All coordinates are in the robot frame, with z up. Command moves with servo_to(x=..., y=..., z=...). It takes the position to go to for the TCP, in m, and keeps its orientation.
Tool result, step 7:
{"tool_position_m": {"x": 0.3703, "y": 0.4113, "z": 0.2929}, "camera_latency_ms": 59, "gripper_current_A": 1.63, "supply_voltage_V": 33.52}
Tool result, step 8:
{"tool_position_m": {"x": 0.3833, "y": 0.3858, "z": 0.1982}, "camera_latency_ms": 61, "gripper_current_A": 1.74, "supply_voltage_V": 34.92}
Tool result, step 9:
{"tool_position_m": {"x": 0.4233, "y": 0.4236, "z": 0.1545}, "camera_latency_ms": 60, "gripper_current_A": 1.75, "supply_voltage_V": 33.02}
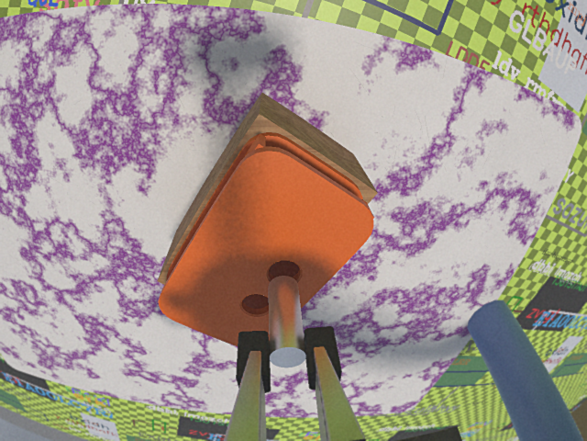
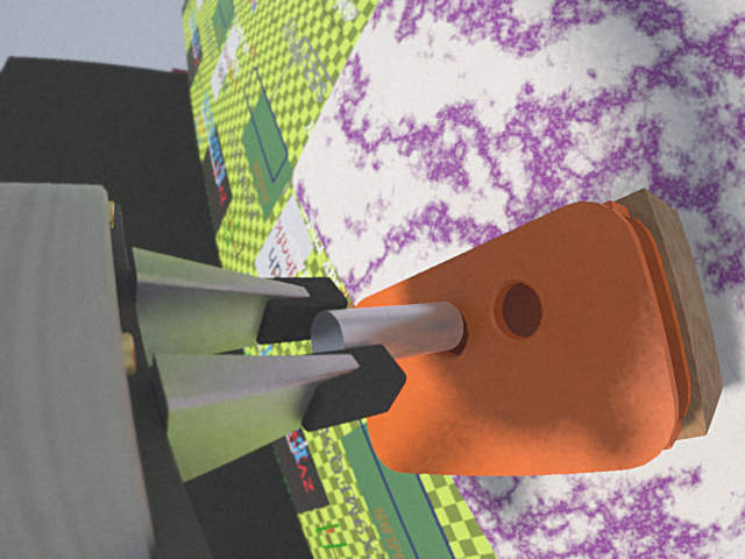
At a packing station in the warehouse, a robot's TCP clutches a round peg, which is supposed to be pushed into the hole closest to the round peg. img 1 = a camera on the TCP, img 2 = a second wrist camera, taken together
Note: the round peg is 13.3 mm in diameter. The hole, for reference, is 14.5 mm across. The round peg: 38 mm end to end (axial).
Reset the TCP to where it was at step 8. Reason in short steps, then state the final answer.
Now at {"x": 0.4233, "y": 0.4236, "z": 0.1545}
Move by {"x": -0.0400, "y": -0.0378, "z": 0.0437}
x: 0.4233 - 0.0400 = 0.3833
y: 0.4236 - 0.0378 = 0.3858
z: 0.1545 + 0.0437 = 0.1982
Answer: servo_to(x=0.3833, y=0.3858, z=0.1982)
